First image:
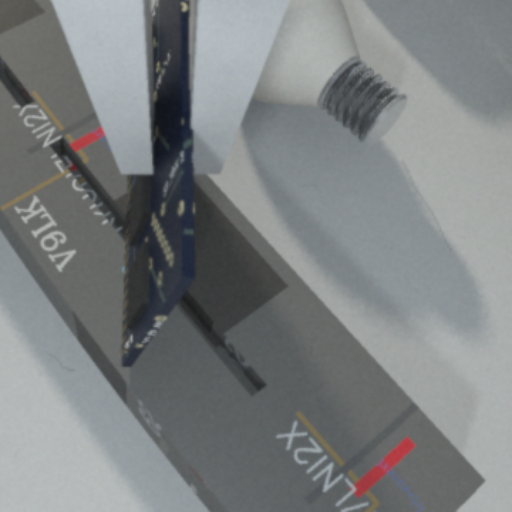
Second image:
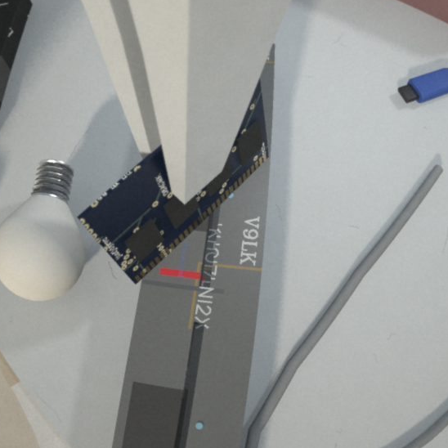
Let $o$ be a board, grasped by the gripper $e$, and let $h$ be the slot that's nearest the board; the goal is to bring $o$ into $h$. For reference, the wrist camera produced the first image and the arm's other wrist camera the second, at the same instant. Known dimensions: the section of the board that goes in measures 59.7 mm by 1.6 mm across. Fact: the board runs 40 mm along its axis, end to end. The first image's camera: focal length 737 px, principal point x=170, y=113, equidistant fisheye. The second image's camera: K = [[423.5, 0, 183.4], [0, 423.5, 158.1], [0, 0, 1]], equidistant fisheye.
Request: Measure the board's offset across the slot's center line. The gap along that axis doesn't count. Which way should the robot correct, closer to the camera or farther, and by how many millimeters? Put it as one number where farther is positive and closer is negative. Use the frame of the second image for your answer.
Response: +8.3 mm
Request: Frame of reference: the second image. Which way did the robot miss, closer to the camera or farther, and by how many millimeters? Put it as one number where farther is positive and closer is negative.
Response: -8.3 mm
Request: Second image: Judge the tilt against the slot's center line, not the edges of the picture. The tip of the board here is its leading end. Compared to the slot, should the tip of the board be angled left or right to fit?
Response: Left.
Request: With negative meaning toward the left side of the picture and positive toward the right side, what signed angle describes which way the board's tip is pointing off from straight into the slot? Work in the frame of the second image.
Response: +6°
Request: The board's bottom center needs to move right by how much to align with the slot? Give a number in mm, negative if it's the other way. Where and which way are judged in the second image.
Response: 4.7
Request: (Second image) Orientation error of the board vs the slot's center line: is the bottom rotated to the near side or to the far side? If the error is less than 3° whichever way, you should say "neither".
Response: Near side
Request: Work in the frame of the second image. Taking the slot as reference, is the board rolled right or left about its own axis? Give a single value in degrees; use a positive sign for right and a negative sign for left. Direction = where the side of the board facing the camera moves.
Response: -37
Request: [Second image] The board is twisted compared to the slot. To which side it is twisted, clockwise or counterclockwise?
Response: Clockwise
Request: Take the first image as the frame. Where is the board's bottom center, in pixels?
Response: x=130, y=206
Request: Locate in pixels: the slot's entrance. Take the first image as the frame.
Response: x=148, y=257
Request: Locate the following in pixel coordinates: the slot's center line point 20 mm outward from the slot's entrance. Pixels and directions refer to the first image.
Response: x=151, y=200
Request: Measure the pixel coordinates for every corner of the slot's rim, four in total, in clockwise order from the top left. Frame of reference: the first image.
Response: x=49, y=144, x=63, y=136, x=267, y=385, x=251, y=396
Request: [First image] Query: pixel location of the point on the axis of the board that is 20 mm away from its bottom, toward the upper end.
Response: x=154, y=148
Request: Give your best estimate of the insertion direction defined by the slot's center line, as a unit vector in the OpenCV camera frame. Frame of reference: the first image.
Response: [-0.05, 0.60, 0.80]
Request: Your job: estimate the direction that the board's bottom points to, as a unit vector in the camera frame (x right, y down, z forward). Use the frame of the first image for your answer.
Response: [-0.24, 0.56, 0.79]
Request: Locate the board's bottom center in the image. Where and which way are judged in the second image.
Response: x=204, y=217
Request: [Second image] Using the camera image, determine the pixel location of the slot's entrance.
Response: x=216, y=194
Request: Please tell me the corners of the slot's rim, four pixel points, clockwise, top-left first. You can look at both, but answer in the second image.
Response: x=221, y=115, x=230, y=116, x=209, y=287, x=198, y=286
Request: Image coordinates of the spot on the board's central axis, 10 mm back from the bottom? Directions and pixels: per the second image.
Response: x=198, y=200
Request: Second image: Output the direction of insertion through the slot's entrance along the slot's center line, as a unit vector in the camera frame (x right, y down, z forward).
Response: [0.11, 0.48, 0.87]
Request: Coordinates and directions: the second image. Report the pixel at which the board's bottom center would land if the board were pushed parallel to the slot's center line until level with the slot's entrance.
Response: x=205, y=219
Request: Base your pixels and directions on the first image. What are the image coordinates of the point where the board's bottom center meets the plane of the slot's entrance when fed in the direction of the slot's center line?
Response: x=130, y=213
